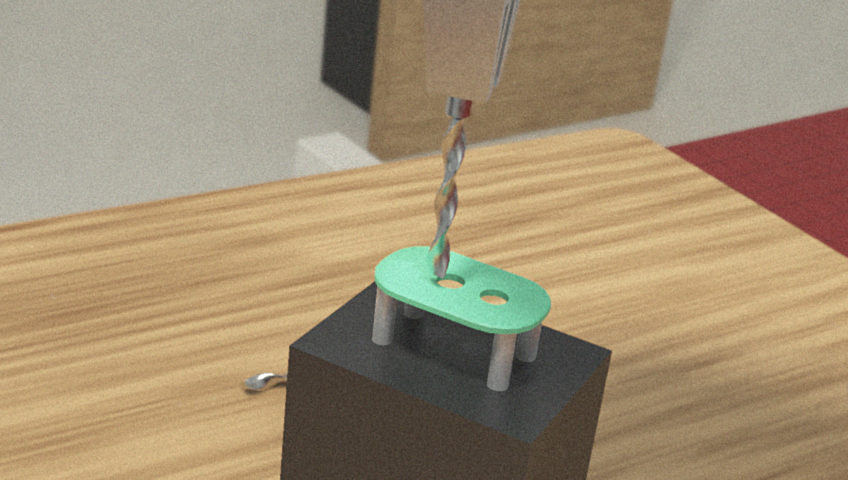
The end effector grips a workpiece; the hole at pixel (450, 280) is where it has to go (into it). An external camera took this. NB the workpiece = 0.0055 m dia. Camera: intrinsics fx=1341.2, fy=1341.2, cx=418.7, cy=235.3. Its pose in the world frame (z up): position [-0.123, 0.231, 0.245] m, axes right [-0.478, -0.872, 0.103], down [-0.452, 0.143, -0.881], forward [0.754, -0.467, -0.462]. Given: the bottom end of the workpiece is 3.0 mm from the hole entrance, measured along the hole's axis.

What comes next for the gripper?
Swing the workpiece's tail end 3° toward the camera, pivoting on its leading end. Shift the workpiece 4 mm right and 2 mm away from the camera. Then slide it straight in.
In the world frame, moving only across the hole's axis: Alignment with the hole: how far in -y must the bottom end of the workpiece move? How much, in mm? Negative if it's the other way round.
4
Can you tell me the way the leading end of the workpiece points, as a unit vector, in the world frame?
[-0.03, 0.03, -1.00]
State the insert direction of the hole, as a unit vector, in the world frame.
[0.00, 0.00, -1.00]
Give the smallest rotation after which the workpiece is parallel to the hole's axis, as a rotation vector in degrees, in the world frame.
[-2, -2, 0]
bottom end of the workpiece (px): (436, 272)
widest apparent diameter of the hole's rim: 29 px
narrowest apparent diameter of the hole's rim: 14 px
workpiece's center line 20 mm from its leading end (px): (447, 194)
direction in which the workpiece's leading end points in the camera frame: [-0.12, 0.90, 0.42]
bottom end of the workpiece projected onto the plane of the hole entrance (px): (434, 284)
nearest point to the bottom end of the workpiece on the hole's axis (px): (452, 269)
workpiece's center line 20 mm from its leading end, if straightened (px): (445, 195)
